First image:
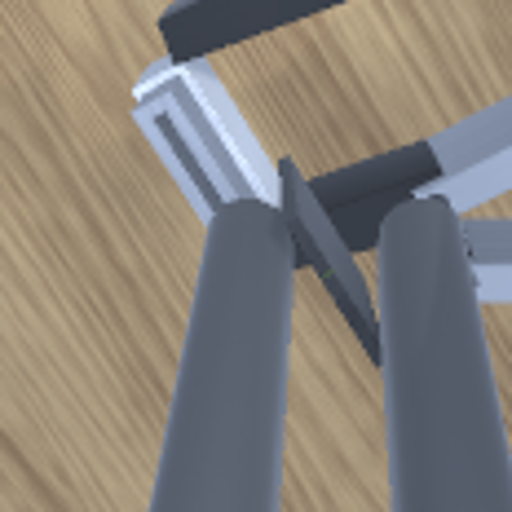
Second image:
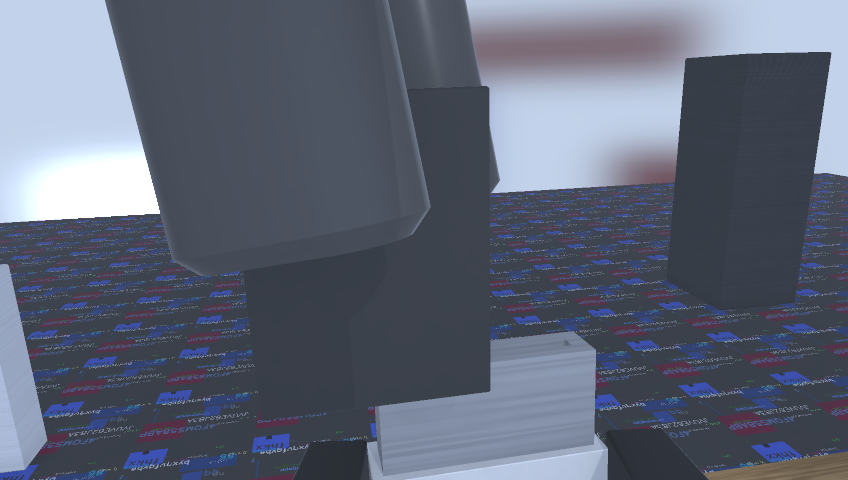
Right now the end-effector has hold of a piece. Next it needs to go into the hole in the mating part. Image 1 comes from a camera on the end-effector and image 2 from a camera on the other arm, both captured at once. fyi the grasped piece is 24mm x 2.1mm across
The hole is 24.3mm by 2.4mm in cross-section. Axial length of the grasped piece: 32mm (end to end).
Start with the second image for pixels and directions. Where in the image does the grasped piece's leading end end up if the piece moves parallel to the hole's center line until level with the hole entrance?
[379, 416]

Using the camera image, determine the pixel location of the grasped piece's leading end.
[378, 401]

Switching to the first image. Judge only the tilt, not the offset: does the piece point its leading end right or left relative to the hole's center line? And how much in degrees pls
Left, 2.6°

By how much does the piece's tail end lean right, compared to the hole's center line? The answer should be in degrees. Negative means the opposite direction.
2.6

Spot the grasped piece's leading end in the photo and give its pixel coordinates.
[321, 219]

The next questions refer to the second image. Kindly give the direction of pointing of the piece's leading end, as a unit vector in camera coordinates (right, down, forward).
[0.03, 0.96, 0.26]

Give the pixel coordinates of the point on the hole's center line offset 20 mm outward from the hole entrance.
[479, 203]

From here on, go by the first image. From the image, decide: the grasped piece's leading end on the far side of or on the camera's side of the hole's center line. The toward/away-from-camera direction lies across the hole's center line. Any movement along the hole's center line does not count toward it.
Far side

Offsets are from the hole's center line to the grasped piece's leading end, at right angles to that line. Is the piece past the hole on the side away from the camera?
Yes

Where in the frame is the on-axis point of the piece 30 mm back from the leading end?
[337, 288]

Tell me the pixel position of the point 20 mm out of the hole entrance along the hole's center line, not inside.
[187, 220]

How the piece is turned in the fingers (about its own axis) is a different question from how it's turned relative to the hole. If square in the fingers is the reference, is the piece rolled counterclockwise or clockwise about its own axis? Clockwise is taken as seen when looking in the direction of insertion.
Counterclockwise

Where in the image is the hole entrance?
[200, 178]

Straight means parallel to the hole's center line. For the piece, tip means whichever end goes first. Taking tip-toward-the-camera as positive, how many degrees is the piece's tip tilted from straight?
-1.8 degrees

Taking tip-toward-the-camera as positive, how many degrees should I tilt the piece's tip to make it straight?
1.8 degrees

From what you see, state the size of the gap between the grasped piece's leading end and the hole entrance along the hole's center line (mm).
1.7 mm

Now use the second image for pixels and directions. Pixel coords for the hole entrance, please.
[482, 352]

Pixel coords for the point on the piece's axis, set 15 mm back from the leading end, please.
[370, 267]

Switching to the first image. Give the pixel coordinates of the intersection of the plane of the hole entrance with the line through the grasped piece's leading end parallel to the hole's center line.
[321, 215]

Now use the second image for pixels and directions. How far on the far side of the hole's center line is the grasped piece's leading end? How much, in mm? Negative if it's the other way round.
-16.0
